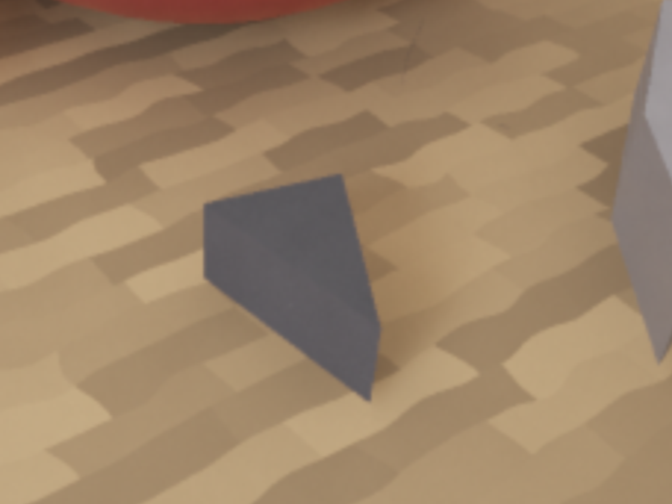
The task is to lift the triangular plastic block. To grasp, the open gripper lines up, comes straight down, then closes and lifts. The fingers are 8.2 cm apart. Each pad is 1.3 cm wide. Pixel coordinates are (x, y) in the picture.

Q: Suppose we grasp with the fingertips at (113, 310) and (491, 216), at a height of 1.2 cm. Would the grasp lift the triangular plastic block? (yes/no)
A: yes
